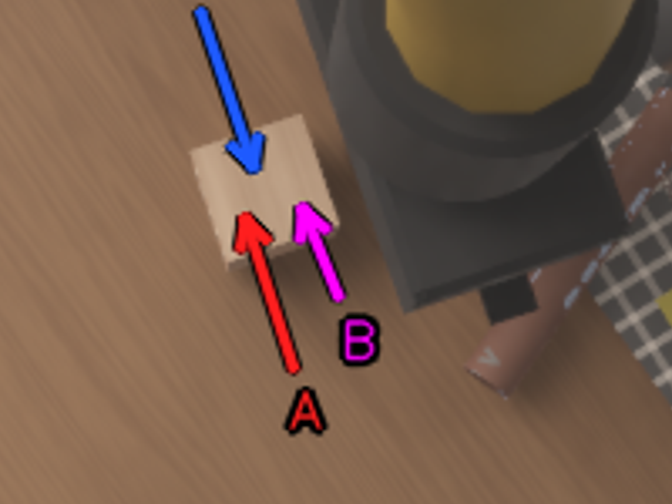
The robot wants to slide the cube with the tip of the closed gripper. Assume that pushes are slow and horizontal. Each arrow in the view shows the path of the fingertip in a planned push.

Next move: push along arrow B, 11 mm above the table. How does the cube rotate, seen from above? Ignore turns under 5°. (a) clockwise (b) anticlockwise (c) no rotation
b

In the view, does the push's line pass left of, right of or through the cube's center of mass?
Right of it

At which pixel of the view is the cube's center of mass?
[263, 195]

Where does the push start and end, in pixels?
From [338, 296] to [302, 208]
